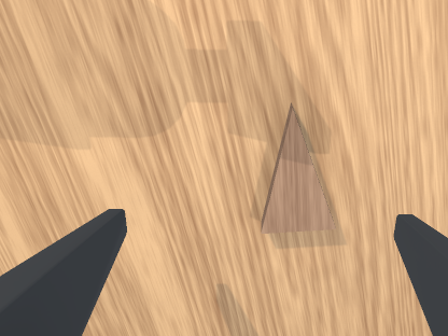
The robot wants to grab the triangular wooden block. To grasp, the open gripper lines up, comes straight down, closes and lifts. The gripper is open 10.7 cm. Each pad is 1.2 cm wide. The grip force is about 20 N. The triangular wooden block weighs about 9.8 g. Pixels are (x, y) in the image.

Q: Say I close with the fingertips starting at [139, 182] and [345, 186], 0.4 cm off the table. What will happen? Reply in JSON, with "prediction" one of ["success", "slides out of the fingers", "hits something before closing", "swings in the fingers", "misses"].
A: {"prediction": "success"}
